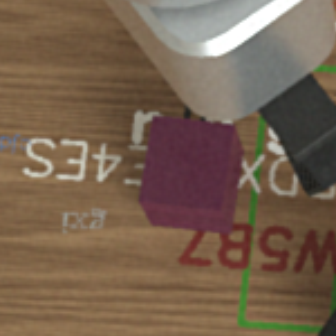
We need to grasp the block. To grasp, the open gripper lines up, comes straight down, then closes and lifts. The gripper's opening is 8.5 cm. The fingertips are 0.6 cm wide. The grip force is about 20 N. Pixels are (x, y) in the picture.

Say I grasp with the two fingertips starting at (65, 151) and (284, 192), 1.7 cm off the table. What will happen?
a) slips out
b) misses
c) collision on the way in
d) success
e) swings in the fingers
d
